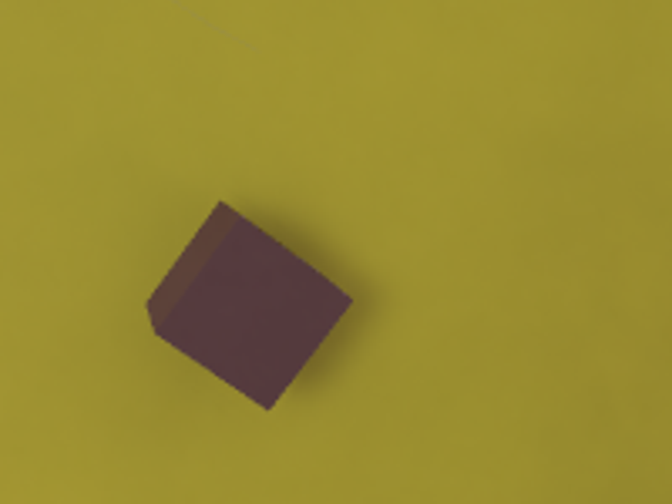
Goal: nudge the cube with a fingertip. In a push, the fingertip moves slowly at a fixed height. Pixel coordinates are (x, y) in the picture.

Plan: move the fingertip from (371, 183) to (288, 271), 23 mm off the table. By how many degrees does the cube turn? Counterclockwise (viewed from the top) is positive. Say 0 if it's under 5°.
0
